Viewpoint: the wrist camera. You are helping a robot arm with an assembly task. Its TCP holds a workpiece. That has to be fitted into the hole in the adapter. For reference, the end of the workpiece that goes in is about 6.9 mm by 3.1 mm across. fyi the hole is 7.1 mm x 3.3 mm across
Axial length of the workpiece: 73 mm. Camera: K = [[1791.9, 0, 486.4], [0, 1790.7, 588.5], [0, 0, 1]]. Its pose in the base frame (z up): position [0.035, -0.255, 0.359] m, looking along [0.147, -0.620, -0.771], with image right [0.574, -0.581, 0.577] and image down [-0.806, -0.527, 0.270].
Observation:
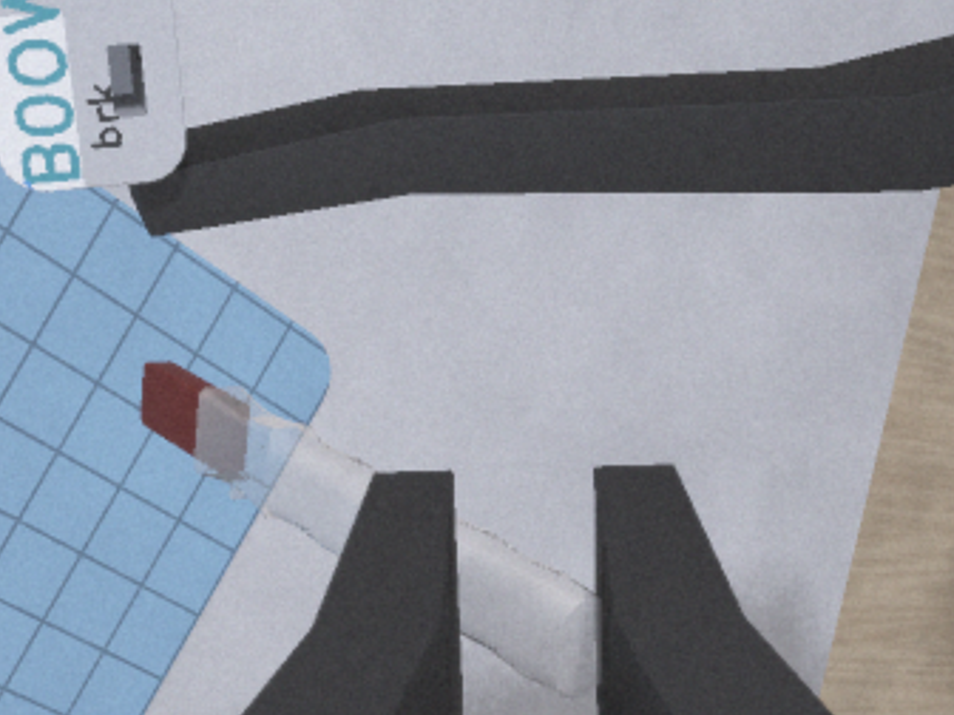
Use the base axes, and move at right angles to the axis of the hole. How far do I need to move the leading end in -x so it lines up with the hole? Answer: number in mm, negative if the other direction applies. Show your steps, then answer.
Move right ≈ 0.2 mm, along [0.68, -0.65, 0.34]
Move down in the image ≈ -31.2 mm, along [-0.67, -0.74, -0.07]
x: 0.2 × 0.68 + -31.2 × -0.67 = 21.0 mm
Final answer: -21.0
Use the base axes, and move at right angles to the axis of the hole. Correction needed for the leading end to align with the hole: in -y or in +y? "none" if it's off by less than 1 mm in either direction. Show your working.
Move right ≈ 0.2 mm, along [0.68, -0.65, 0.34]
Move down in the image ≈ -31.2 mm, along [-0.67, -0.74, -0.07]
y: 0.2 × -0.65 + -31.2 × -0.74 = 23.0 mm
Final answer: +y
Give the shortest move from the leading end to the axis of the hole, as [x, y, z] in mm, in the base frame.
[21.1, 22.9, 2.3]
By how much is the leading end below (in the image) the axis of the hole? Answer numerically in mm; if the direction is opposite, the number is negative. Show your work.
Leading end at (153, 390), hole at (127, 81)
Gap along the axis ≈ 3.1 mm
Pushed straight in, it lands at (150, 382)
Its miss has a component of 301.6 px down in the image
Scale that way ≈ 9.65 px/mm
Offset = 301.6 / 9.65 = 31.3 mm
Final answer: +31.3
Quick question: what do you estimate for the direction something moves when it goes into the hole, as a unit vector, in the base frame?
[0.29, -0.18, -0.94]
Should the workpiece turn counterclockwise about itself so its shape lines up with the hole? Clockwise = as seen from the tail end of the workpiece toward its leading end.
yes
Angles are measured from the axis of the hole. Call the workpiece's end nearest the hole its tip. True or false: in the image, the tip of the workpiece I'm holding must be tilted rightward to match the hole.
True
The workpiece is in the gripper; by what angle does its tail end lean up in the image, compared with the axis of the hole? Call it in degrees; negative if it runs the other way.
-1
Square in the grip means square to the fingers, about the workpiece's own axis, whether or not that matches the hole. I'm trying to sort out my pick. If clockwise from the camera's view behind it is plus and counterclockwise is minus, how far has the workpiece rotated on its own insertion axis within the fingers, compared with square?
11°
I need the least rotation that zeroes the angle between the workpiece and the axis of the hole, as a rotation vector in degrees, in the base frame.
[-14, -14, -2]
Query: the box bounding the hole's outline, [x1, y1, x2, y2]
[106, 43, 147, 118]
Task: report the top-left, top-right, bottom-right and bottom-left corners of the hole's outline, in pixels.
(106, 45), (139, 43), (147, 115), (114, 118)
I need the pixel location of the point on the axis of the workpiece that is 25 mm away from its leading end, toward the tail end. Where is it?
(271, 461)
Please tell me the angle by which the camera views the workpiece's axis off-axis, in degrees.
31°
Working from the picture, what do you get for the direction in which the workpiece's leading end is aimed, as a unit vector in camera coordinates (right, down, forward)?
[-0.58, -0.35, 0.73]
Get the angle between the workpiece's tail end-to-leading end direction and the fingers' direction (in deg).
36°
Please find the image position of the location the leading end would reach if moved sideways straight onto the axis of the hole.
(130, 85)
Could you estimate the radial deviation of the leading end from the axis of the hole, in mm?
31.2 mm
